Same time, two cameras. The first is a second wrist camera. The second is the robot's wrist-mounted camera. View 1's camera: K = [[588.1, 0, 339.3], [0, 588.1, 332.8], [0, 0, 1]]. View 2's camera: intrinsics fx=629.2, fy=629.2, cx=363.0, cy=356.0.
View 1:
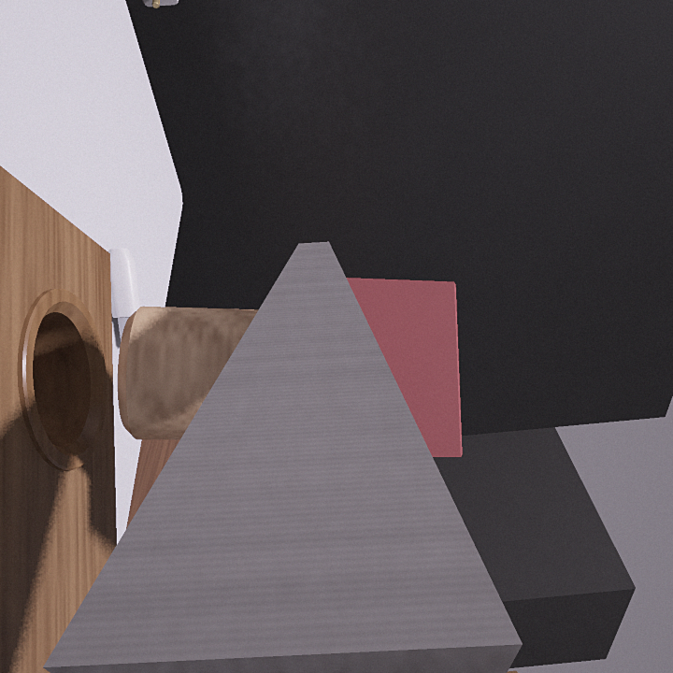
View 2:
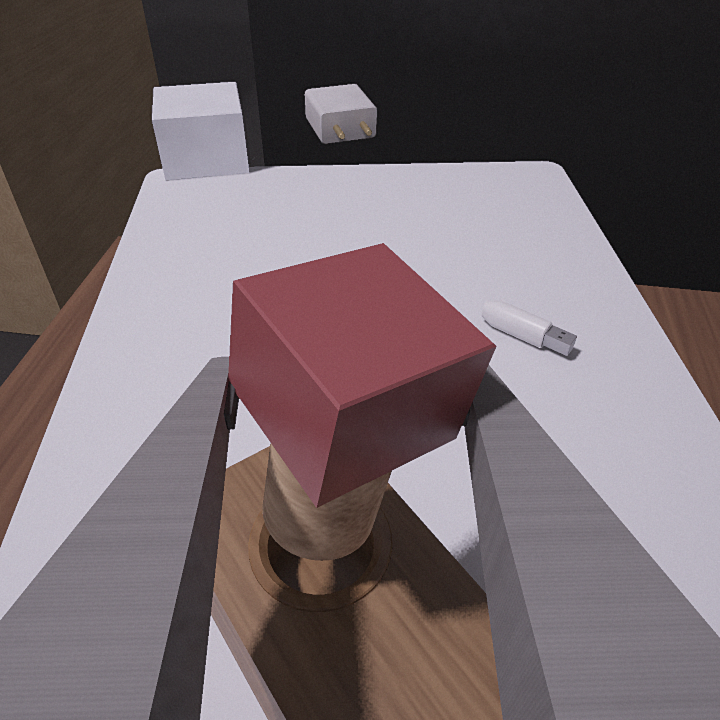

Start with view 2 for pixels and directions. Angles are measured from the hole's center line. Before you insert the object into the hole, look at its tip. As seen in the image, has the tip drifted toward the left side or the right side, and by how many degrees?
The left side, 9.6 degrees
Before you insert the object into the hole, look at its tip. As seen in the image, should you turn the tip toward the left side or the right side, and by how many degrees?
The right side, 9.6 degrees
